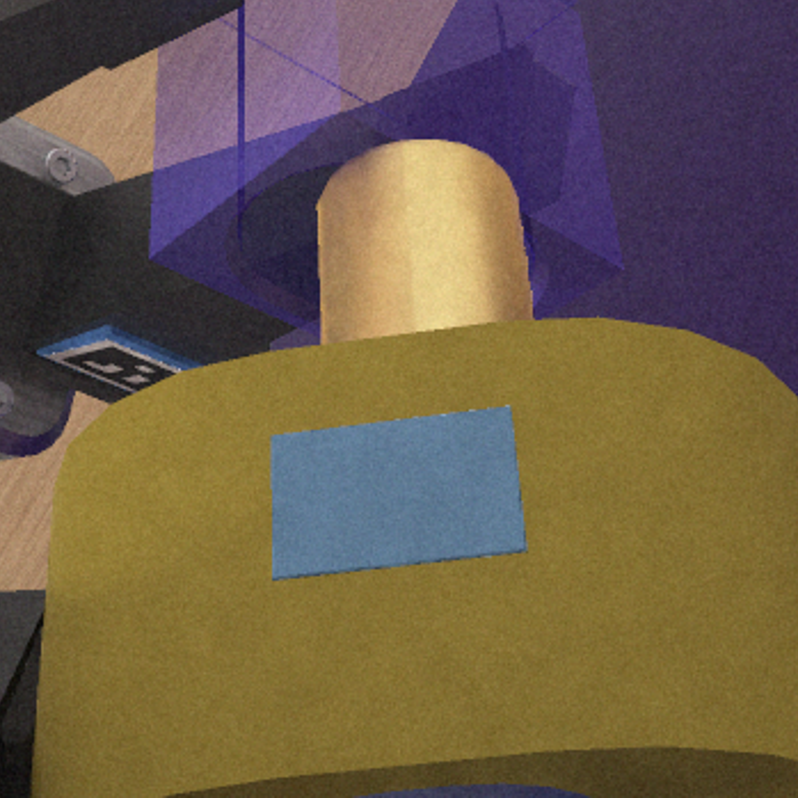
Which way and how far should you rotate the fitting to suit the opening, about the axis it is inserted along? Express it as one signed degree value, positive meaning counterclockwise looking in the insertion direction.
+38°
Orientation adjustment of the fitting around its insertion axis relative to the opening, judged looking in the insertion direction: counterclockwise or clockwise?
counterclockwise
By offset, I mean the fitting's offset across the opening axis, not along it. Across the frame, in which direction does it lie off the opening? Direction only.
right
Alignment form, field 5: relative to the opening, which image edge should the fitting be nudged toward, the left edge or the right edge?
Left edge
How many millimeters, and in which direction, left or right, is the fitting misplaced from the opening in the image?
2.7 mm, right
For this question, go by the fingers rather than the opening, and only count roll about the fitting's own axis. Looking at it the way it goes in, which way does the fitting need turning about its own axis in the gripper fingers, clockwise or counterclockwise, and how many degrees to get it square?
9° clockwise
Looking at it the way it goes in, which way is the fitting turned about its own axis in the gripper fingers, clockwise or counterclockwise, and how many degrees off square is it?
9° counterclockwise
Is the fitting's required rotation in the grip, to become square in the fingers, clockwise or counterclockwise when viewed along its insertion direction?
Clockwise
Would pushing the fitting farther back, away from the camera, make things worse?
No
